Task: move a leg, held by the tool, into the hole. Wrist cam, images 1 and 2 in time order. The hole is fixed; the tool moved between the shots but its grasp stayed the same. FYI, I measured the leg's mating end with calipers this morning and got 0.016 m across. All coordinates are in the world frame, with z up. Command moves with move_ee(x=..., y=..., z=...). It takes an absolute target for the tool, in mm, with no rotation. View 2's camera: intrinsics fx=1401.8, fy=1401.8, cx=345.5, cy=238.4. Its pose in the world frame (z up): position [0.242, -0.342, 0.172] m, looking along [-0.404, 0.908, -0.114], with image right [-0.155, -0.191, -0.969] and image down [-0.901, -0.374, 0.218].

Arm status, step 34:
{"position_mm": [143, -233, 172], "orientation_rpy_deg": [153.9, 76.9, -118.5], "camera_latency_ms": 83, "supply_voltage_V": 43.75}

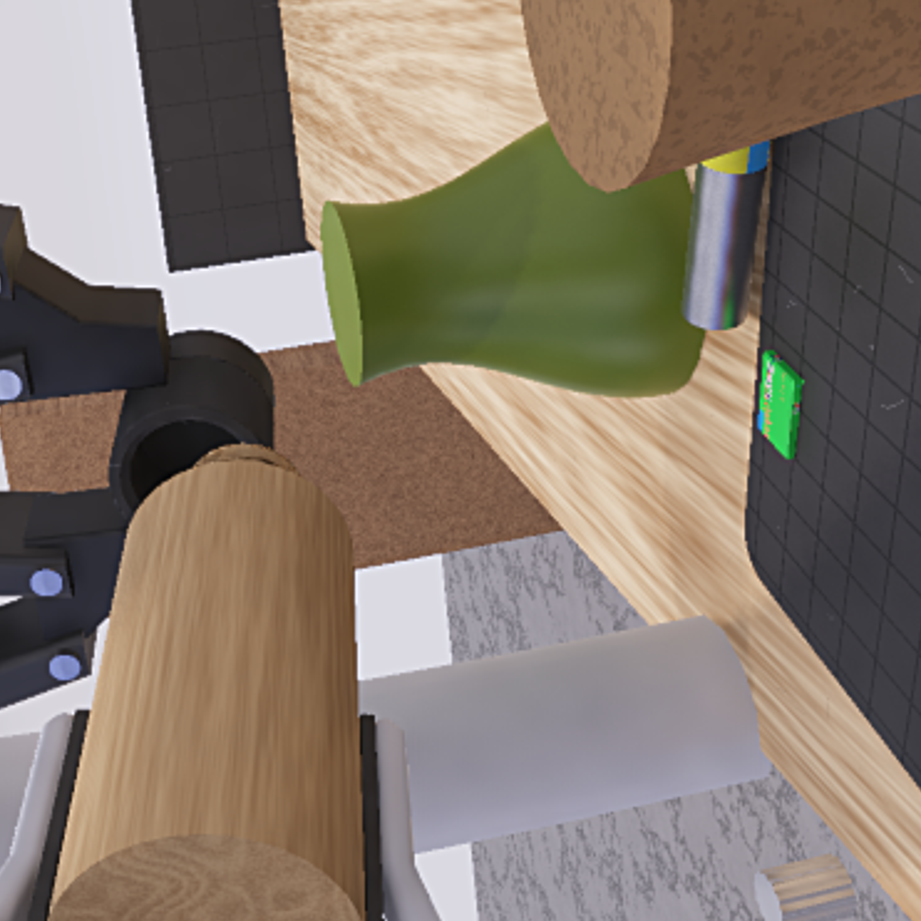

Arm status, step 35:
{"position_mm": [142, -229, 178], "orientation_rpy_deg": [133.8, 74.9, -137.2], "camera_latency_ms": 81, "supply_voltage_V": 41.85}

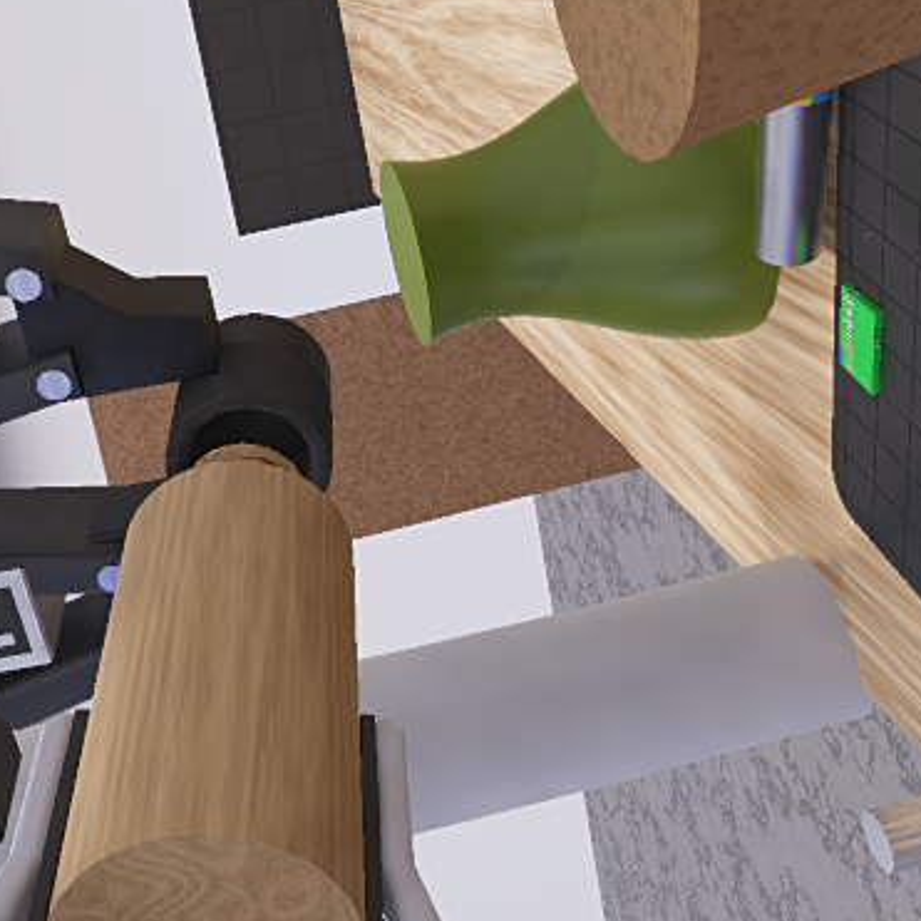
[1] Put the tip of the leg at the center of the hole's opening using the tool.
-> move_ee(x=139, y=-219, z=177)

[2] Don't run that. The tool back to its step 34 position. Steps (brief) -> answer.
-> Now at [142, -229, 178]
Move by [1, -4, -6]
x: 142 + 1 = 143
y: -229 - 4 = -233
z: 178 - 6 = 172
=> move_ee(x=143, y=-233, z=172)

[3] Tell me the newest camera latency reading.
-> 81 ms

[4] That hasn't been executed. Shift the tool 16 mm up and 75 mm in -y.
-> move_ee(x=142, y=-304, z=194)
